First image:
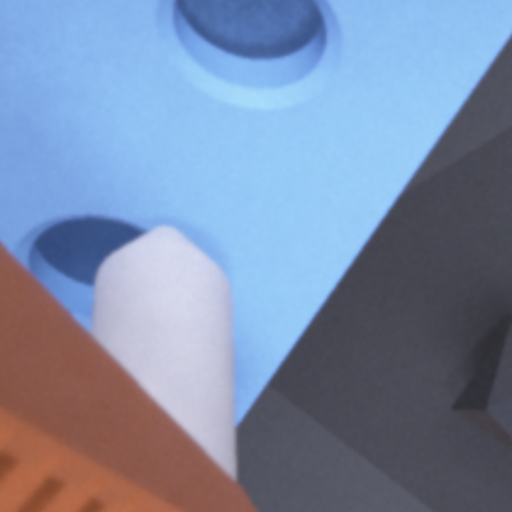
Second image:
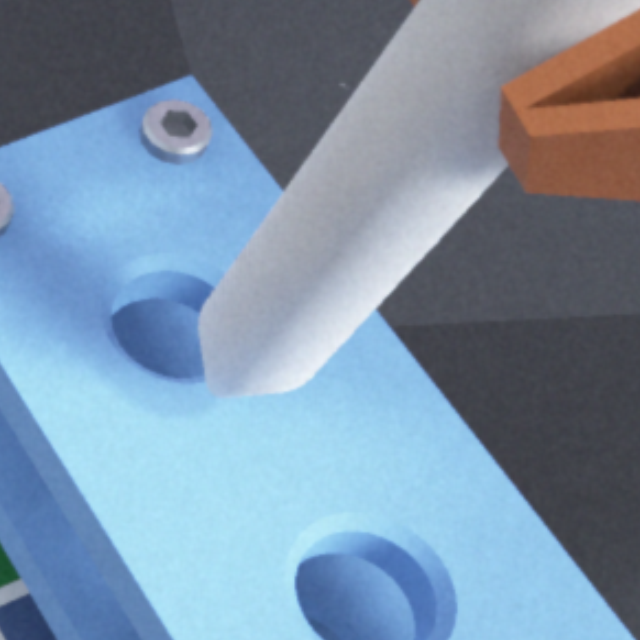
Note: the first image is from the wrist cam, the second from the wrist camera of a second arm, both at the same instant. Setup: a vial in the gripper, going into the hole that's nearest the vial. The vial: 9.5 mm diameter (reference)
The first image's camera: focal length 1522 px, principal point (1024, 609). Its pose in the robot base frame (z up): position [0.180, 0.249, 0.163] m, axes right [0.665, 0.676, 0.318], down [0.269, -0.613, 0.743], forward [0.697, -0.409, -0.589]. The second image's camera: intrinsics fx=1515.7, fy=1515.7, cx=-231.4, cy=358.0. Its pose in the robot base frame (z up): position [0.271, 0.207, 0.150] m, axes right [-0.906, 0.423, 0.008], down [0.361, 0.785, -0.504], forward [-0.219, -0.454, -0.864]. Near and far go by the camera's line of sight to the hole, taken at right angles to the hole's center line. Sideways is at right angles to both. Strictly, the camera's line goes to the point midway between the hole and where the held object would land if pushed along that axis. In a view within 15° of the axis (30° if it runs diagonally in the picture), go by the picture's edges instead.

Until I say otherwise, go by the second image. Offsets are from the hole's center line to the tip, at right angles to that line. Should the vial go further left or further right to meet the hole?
left
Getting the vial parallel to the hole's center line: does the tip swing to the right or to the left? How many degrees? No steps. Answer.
6 degrees right
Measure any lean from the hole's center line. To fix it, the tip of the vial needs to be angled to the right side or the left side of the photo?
It needs to be angled to the right side.
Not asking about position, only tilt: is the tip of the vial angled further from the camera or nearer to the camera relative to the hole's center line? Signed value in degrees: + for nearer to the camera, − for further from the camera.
-1
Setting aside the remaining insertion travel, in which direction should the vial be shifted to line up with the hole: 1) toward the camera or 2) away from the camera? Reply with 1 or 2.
2
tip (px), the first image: (166, 238)
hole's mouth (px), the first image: (102, 278)
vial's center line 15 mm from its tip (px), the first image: (163, 340)
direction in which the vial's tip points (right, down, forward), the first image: [-0.35, -0.67, 0.65]
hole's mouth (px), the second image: (177, 316)
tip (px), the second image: (220, 384)
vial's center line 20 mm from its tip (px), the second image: (323, 258)
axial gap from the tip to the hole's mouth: 2.6 mm
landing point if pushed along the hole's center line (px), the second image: (212, 400)
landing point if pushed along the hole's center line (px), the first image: (167, 220)
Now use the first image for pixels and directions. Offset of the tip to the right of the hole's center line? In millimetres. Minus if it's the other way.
4.5
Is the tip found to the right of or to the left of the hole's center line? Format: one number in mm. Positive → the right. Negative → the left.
4.5
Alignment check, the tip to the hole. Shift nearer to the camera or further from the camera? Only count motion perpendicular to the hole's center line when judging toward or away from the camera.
further
